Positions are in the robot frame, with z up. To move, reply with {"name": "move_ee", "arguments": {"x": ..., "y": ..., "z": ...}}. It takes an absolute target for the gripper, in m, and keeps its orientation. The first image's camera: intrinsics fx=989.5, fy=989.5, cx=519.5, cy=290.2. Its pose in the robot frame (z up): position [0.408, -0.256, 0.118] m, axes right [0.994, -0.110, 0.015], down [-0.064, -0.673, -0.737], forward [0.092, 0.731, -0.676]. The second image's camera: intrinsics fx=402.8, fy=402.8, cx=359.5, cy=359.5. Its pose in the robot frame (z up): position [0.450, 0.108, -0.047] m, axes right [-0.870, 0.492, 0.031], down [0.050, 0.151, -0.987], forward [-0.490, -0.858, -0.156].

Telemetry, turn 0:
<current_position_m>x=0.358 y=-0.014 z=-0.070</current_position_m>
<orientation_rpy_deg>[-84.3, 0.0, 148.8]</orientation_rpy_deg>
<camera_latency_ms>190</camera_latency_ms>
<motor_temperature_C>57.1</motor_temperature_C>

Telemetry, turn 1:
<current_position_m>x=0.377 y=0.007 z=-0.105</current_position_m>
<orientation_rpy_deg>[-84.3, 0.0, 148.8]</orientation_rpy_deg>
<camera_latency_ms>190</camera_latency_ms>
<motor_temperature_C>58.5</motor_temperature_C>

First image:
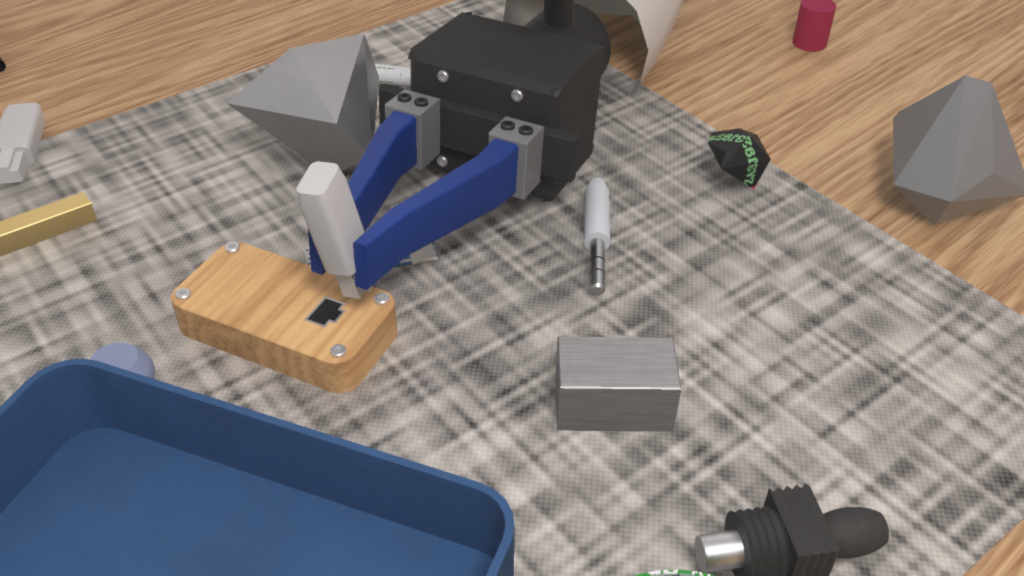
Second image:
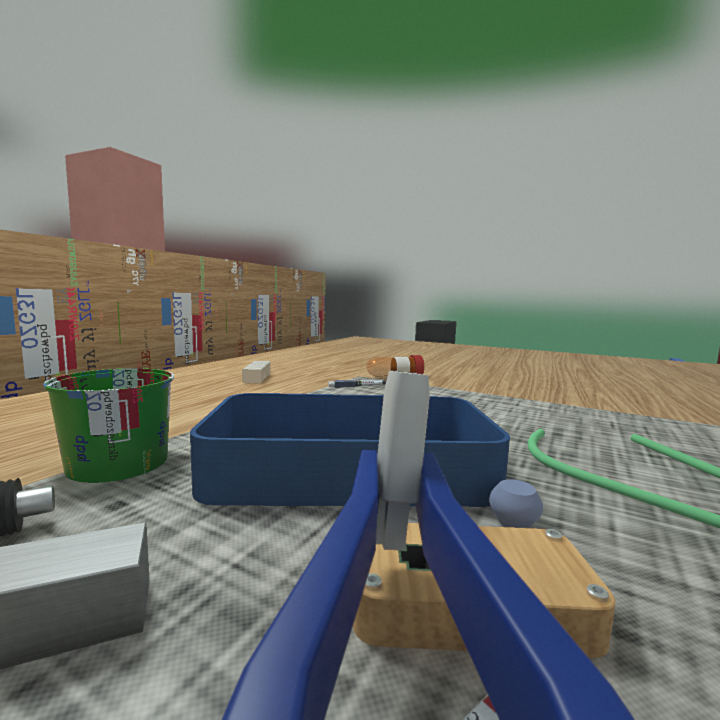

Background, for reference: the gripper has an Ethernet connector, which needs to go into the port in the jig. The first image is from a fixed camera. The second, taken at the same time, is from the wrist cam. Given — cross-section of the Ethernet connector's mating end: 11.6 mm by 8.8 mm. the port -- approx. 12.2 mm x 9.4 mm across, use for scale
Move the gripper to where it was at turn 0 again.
{"name": "move_ee", "arguments": {"x": 0.358, "y": -0.014, "z": -0.070}}
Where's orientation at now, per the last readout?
[-84.3, 0.0, 148.8]
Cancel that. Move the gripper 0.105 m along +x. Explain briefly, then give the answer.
Now at x=0.377 y=0.007 z=-0.105
Move by x=0.105 y=0.000 z=0.000
x: 0.377 + 0.105 = 0.482
y: 0.007 + 0.000 = 0.007
z: -0.105 + 0.000 = -0.105
Final answer: {"name": "move_ee", "arguments": {"x": 0.482, "y": 0.007, "z": -0.105}}
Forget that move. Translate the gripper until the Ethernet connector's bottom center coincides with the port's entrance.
{"name": "move_ee", "arguments": {"x": 0.364, "y": 0.005, "z": -0.115}}
